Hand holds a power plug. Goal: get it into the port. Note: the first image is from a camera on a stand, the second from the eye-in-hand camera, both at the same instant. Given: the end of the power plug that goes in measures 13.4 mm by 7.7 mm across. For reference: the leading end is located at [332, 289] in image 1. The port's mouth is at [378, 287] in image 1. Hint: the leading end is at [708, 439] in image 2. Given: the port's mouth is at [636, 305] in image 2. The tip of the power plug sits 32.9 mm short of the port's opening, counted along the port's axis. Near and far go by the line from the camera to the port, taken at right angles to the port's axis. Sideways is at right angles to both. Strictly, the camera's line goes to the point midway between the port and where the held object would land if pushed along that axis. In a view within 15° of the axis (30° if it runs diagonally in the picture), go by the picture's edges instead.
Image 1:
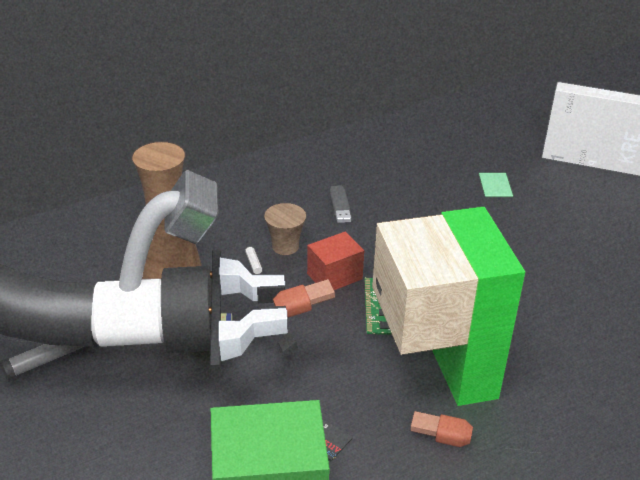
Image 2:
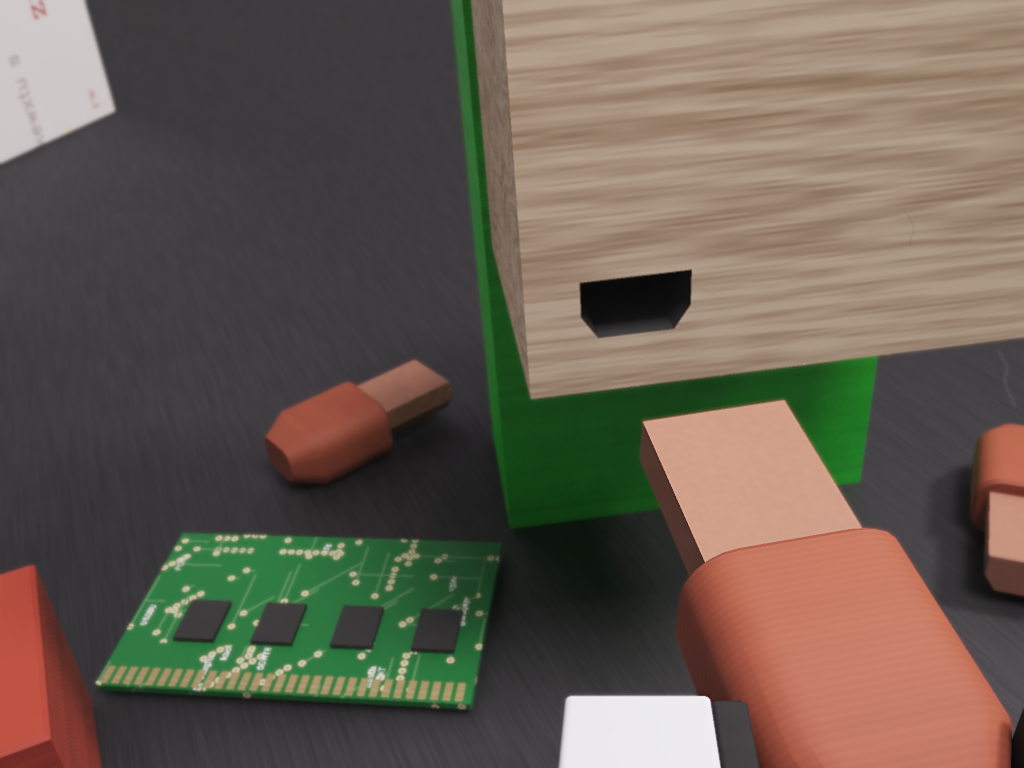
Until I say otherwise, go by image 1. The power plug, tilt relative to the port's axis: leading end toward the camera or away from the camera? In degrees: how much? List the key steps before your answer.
If it were straight, the power plug would be seen about 79° from end-on
It's seen about 82° from end-on
Its tail end leans 82 - 79 = 3° away from the camera, so its leading end points toward the camera
=> Toward, 3 degrees
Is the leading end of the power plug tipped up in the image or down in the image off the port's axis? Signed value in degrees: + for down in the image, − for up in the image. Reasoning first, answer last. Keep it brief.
Leading end at [332, 289]
30 mm back along its center line: [290, 302]
If it were straight, that would be at [288, 295]
The difference has a component of 6.9 px down in the image
At about 1.49 px/mm, that's 6.9 / 1.49 = 4.6 mm
Its tail end leans asin(4.6 / 30) = 9° that way, so its leading end points up in the image
=> -9
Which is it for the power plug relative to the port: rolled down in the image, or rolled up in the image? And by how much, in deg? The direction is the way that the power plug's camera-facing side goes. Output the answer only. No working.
Down, 2 degrees
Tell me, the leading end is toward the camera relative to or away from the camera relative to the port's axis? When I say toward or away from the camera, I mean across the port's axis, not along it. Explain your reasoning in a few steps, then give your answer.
Image 1: leading end at [332, 289], port at [378, 287]
Image 2: leading end at [708, 439], port at [636, 305]
Let g be the gap along the axis, d the offset away from image 1's camera, and s the offset downward in image 1
s ≈ -2.8 mm
In image 1 it looks 31.5 mm out along the axis: 0.97 g + 0.25 d = 31.5
In image 2 it looks 0.7 mm across the axis (right is positive): -0.93 d + 0.36 s = 0.7
Solving: g = 32.9 mm, d = -1.8 mm
=> Toward
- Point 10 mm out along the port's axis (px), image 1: [364, 289]
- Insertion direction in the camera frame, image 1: [0.97, -0.13, 0.19]
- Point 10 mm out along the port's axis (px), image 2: [655, 346]
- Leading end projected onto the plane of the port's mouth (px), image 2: [631, 281]
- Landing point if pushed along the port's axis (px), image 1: [378, 283]
